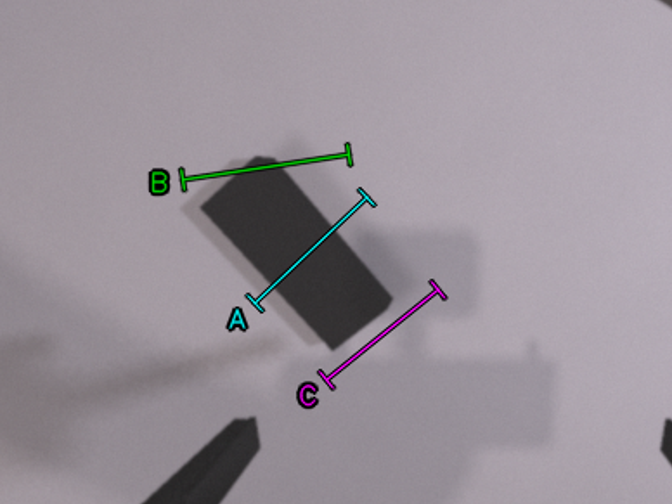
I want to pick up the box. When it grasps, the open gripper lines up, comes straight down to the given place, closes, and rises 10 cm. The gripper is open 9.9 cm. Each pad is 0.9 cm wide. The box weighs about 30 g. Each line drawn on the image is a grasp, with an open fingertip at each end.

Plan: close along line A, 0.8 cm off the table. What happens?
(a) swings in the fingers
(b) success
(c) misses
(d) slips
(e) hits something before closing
b
